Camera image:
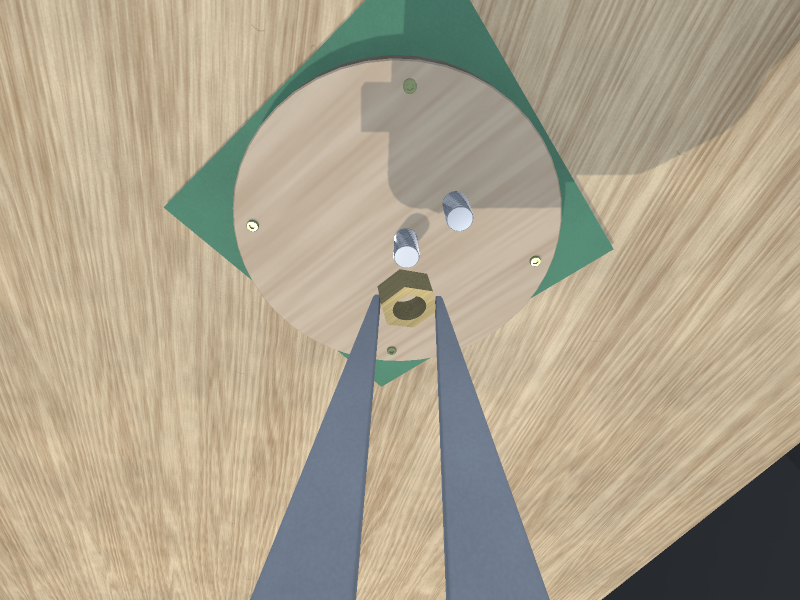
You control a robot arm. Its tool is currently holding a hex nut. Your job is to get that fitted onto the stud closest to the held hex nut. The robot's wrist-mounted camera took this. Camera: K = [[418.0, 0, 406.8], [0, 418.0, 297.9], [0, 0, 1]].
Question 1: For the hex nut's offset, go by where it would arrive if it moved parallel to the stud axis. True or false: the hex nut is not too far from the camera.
True
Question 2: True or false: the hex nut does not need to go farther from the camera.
False
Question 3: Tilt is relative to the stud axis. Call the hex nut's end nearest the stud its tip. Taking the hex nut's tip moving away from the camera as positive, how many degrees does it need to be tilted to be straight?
10°
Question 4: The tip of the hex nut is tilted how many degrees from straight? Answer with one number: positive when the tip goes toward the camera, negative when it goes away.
+10°
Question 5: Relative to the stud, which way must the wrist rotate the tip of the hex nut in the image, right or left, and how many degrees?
Right, 9 degrees
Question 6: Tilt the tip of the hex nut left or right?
Right
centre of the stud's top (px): (406, 257)
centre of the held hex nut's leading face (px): (404, 289)
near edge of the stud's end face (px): (406, 245)
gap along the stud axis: 26.4 mm
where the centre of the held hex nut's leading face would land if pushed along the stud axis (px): (403, 250)
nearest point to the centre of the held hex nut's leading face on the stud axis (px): (408, 297)
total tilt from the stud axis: 13°
